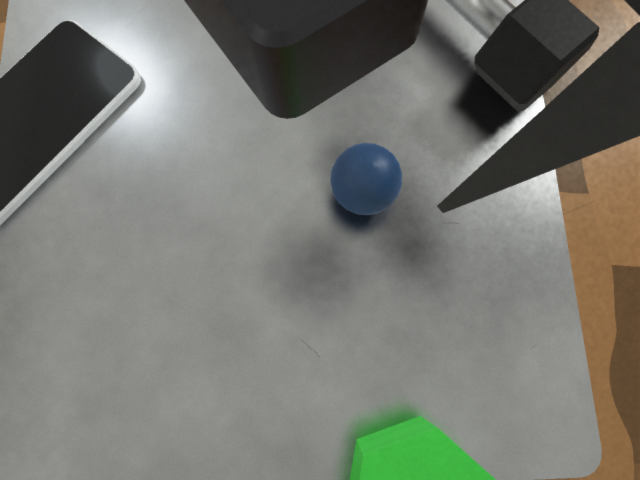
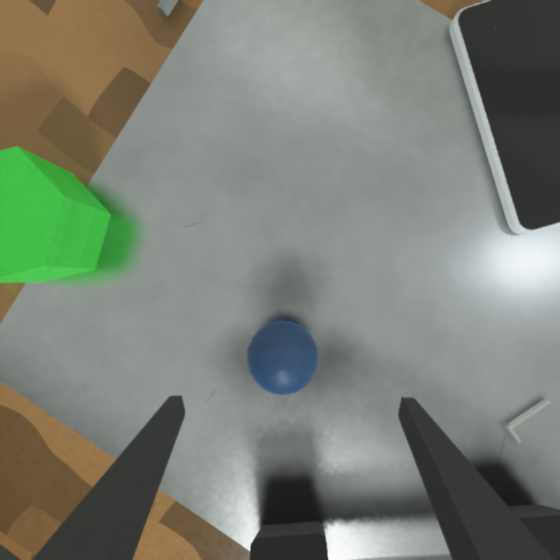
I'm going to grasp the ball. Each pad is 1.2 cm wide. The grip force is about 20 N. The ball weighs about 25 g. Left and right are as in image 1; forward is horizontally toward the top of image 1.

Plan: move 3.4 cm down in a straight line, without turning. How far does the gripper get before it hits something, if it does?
All the way
